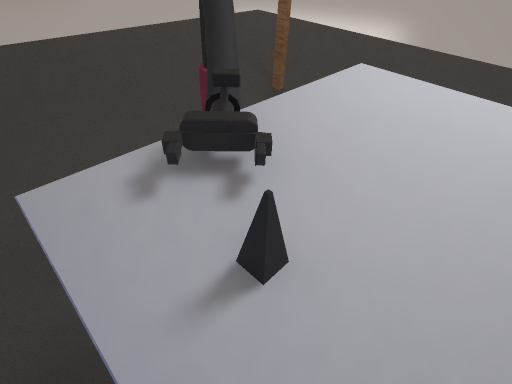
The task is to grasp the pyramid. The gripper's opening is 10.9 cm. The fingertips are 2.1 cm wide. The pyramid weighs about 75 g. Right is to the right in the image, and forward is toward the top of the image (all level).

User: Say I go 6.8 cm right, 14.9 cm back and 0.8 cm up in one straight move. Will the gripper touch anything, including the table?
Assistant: No.
